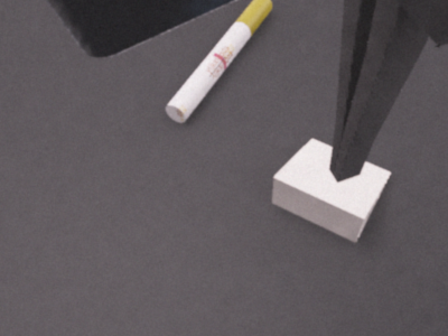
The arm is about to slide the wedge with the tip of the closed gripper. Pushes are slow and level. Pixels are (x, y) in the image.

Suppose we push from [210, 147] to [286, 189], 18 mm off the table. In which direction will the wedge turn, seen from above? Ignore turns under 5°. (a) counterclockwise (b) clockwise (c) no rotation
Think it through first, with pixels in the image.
In the image, it goes mostly right.
The center of mass is at [329, 189]. Projected to the push's height, it's at [330, 181].
The push's line passes below the center of mass.
Pushing right, below the center of mass, turns it counterclockwise.
Answer: a
